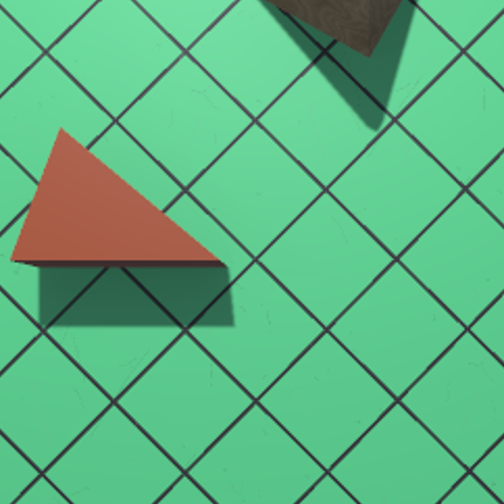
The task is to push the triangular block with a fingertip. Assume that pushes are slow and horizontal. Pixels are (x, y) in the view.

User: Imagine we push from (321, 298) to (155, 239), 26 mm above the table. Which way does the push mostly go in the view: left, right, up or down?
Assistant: left

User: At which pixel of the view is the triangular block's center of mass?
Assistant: (107, 222)

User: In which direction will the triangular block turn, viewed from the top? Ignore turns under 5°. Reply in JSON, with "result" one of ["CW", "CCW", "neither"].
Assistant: {"result": "neither"}
